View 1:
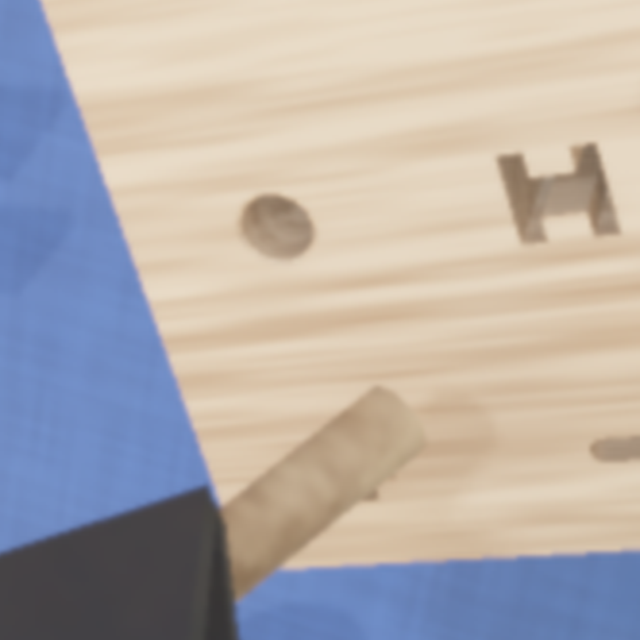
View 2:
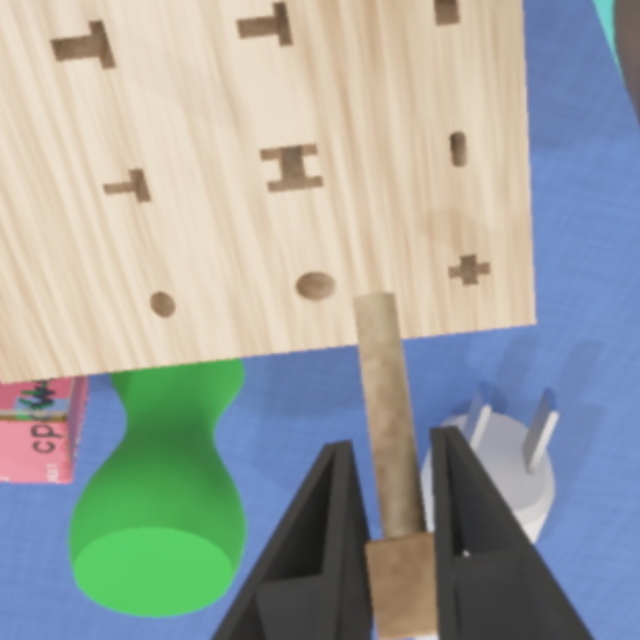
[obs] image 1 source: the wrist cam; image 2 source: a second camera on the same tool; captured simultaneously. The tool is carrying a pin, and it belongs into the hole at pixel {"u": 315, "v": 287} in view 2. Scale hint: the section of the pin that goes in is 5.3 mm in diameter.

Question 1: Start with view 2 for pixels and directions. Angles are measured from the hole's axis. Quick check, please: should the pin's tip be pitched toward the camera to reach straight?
No

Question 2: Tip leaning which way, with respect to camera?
Toward the camera.

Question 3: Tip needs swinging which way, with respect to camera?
Away from the camera.

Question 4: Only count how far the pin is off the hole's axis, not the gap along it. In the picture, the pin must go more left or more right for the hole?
More left

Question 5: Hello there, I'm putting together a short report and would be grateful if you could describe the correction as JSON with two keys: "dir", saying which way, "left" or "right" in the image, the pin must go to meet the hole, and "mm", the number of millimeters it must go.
{"dir": "left", "mm": 7.4}

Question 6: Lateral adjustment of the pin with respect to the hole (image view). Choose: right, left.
Left

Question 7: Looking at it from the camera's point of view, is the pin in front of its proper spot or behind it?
front

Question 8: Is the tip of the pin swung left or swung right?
It's swung left.

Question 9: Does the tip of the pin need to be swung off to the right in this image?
Yes.

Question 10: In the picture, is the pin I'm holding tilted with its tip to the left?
Yes
